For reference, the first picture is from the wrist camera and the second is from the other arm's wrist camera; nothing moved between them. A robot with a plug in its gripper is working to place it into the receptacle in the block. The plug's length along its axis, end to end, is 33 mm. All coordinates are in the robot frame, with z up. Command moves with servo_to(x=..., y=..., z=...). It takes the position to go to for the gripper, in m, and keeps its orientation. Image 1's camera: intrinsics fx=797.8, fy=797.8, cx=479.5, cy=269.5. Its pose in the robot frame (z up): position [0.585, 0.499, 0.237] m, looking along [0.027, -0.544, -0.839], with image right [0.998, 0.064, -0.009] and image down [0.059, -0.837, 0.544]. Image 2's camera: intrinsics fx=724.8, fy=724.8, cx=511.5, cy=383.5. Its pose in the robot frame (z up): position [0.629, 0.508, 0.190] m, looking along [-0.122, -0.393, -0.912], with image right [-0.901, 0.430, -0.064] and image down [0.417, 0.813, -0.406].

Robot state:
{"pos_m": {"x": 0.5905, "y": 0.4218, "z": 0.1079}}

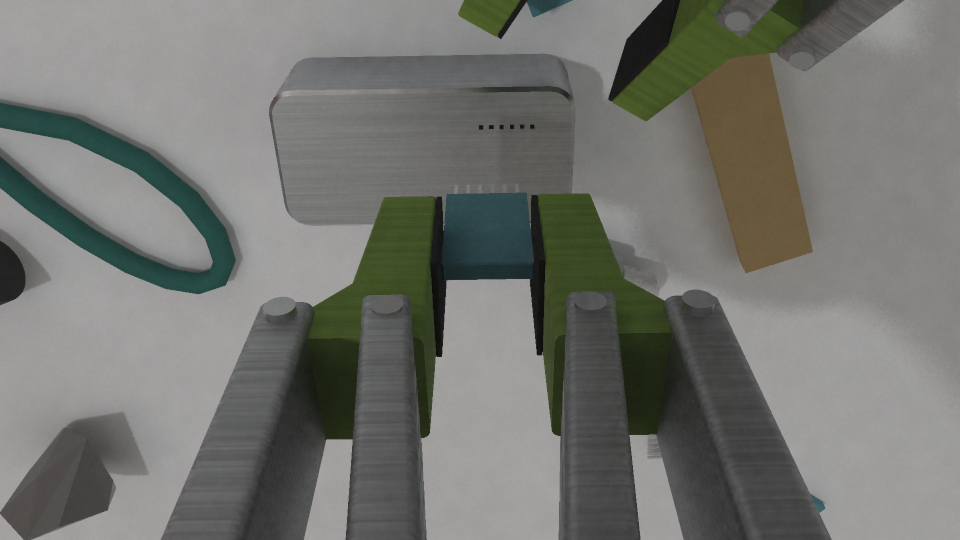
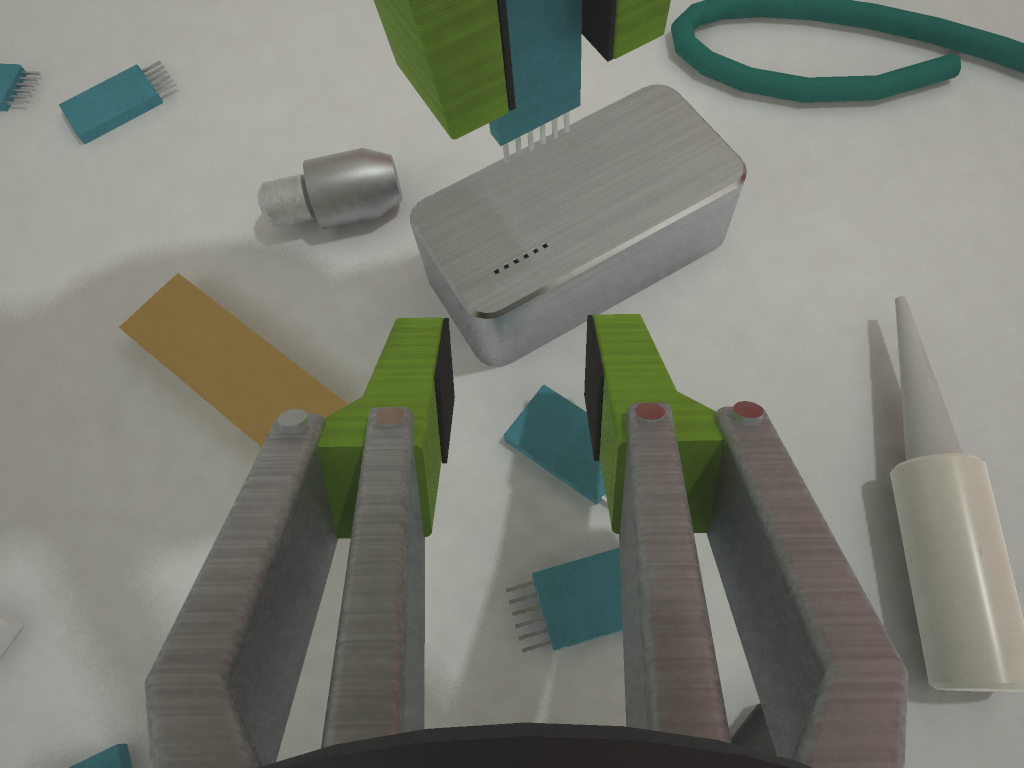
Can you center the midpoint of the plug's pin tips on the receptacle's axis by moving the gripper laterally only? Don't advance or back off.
servo_to(x=0.5955, y=0.4211, z=0.1079)
